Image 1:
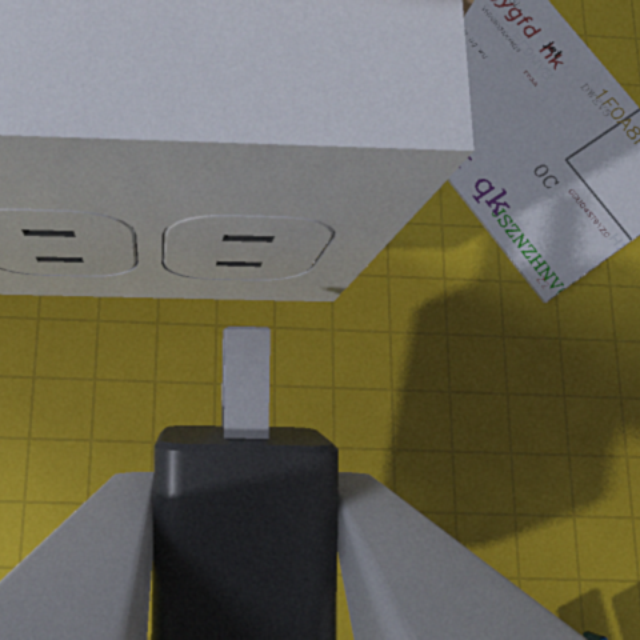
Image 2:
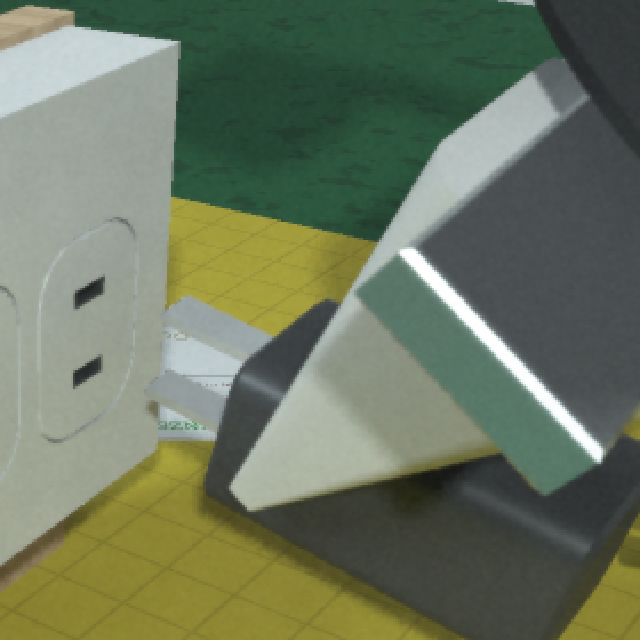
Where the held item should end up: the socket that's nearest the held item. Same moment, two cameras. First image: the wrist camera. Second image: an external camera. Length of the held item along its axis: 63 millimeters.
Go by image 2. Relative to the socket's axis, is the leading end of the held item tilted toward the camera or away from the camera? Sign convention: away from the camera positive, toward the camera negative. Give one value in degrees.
-6
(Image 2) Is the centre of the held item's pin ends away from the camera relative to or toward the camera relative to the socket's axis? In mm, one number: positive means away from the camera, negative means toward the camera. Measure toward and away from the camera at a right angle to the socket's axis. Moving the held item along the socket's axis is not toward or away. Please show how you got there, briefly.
Image 2: leading end at [163, 345], socket at [88, 332]
Image 1: leading end at [245, 327], socket at [243, 252]
Let g be the gap along the axis, d the offset away from image 2's camera, and s the offset downward in image 2
s ≈ -1.2 mm
In image 2 it looks 10.5 mm out along the axis: 0.87 g + 0.5 d = 10.5
In image 1 it looks 0.2 mm across the axis (right is positive): 0.81 d - 0.58 s = 0.2
Solving: g = 12.4 mm, d = -0.6 mm
Answer: -0.6
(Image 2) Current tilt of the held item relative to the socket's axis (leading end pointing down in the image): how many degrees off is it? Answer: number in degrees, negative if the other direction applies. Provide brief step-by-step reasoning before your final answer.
Leading end at [163, 345]
50 mm back along its center line: [499, 514]
If it were straight, that would be at [521, 447]
The difference has a component of 71.9 px down in the image
At about 8.21 px/mm, that's 71.9 / 8.21 = 8.8 mm
Its rear end leans asin(8.8 / 50) = 10° that way, so its leading end points up in the image
Answer: -10
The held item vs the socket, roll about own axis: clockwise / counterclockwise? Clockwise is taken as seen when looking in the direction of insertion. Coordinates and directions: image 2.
counterclockwise
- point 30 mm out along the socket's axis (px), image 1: [244, 444]
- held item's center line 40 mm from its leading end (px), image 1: [241, 591]
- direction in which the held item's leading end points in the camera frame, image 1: [0.02, -1.00, 0.02]
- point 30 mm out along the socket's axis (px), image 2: [275, 386]
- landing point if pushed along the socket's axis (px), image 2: [89, 323]
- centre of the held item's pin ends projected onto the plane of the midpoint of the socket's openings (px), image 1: [244, 249]
